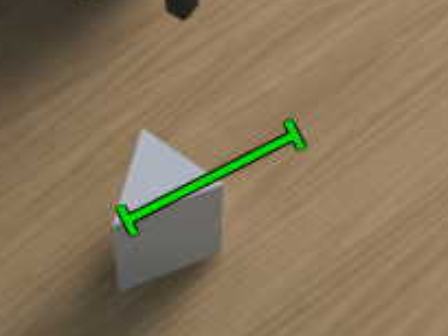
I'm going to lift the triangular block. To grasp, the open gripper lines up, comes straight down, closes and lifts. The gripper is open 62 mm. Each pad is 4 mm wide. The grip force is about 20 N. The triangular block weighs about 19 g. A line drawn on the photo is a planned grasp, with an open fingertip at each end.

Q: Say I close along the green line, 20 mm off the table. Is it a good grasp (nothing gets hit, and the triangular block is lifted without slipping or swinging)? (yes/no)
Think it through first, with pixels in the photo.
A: Open fingertips: (127, 220) and (294, 134)
Way in: a finger hits the triangular block at (121, 195).
Answer: no
